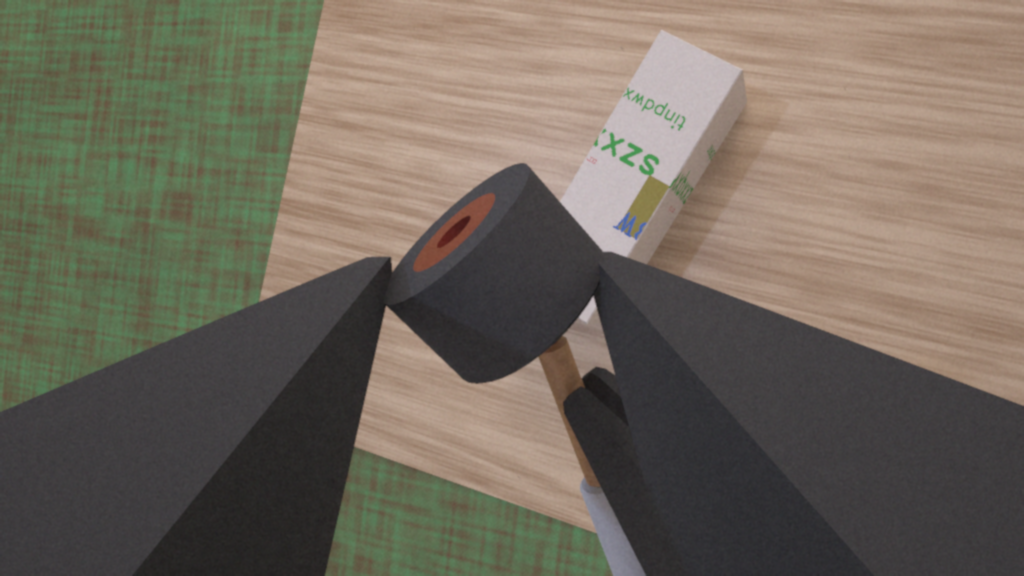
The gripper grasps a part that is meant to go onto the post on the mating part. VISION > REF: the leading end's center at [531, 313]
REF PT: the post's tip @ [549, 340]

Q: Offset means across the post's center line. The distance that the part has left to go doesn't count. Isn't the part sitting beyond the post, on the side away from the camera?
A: No

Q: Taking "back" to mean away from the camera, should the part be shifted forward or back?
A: back

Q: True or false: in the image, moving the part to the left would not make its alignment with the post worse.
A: False

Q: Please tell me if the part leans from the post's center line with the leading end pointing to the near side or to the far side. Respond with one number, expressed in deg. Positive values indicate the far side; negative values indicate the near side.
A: 0

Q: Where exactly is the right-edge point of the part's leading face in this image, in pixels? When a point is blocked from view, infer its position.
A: [604, 252]

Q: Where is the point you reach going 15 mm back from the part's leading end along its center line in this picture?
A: [475, 254]

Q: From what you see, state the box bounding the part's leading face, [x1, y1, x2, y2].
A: [461, 246, 607, 386]

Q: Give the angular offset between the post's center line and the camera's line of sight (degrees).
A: 64

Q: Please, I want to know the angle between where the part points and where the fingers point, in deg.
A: 87

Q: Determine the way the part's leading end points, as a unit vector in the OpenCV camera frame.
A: [0.65, 0.68, 0.33]

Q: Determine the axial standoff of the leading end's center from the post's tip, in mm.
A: 8

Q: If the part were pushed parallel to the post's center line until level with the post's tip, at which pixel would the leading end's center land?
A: [545, 351]

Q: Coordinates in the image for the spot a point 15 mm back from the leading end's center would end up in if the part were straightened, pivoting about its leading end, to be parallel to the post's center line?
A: [503, 237]
